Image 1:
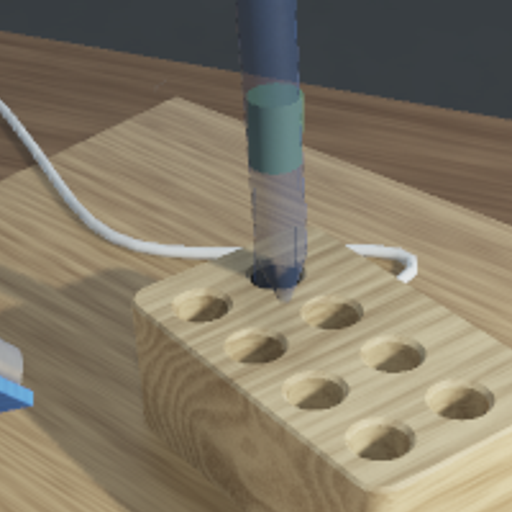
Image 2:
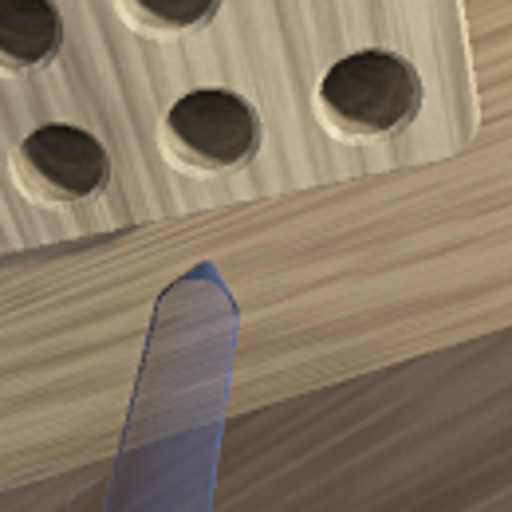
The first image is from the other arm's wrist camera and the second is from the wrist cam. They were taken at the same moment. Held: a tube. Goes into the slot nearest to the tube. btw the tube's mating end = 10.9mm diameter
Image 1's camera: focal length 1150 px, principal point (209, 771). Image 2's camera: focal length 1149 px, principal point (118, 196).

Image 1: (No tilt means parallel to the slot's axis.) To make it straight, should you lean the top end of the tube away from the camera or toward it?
toward

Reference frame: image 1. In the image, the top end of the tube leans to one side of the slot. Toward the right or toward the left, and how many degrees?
Toward the left, 4°

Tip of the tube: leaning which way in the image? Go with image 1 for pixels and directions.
Right

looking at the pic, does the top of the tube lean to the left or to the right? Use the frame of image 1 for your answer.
left

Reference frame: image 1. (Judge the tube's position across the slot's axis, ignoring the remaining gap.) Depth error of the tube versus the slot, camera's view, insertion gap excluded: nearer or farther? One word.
nearer

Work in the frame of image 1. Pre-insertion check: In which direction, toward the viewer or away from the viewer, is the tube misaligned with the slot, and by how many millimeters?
Toward the viewer, 2.8 mm

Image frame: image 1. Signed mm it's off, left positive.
7.2 mm
